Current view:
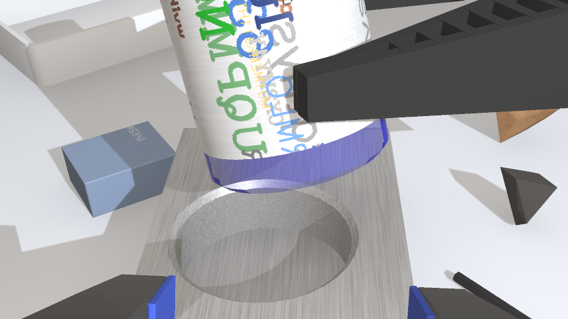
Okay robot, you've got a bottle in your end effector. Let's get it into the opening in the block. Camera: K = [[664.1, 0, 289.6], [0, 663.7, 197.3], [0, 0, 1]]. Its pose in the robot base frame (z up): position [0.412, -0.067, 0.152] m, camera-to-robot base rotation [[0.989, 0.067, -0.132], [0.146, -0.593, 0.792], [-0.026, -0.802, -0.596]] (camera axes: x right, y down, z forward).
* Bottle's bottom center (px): [300, 159]
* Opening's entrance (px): [263, 233]
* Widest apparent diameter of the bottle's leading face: 166 px
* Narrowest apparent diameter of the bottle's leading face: 51 px
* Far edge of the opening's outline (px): [262, 182]
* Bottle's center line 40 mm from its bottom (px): [267, 18]
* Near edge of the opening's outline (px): [263, 297]
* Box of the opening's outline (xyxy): [174, 183, 351, 296]
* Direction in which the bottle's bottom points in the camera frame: [0.22, 0.91, 0.35]
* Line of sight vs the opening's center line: 50°
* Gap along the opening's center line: 21.9 mm
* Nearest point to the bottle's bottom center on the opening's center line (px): [259, 172]
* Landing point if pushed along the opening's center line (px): [301, 219]
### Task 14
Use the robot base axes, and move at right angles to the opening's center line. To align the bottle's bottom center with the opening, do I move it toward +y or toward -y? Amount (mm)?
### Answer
-y, 7.9 mm
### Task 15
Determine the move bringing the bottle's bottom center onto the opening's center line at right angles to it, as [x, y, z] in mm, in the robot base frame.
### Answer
[-10.3, -7.9, 0.0]
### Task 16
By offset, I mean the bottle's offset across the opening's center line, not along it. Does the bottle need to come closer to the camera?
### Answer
Yes.
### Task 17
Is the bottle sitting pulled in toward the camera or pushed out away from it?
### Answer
Pushed out away from the camera, 5.9 mm.
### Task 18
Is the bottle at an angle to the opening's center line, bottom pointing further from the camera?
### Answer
No
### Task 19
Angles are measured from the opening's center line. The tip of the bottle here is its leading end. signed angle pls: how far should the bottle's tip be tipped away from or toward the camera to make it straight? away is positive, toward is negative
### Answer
+16°
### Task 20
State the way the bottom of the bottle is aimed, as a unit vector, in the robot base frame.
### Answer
[0.23, -0.23, -0.95]
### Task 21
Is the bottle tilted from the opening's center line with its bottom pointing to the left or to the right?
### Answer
Right
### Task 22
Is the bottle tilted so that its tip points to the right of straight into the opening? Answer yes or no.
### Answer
yes
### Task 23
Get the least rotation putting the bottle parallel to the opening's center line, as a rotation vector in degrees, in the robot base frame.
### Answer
[13, 14, 0]
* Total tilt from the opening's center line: 19°
